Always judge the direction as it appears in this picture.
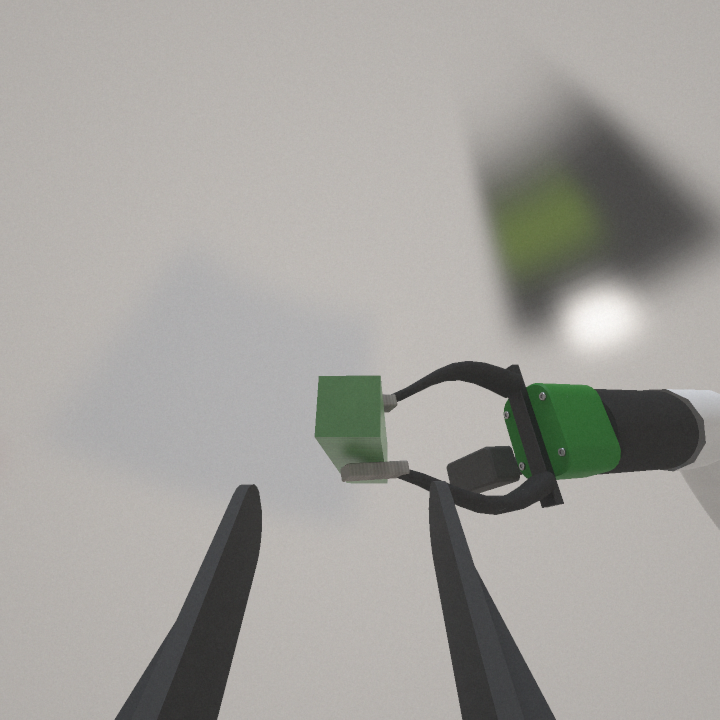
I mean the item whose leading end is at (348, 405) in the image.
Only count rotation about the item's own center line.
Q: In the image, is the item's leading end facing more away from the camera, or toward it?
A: toward
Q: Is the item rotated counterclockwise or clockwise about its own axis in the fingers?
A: clockwise
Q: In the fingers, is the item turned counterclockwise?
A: no
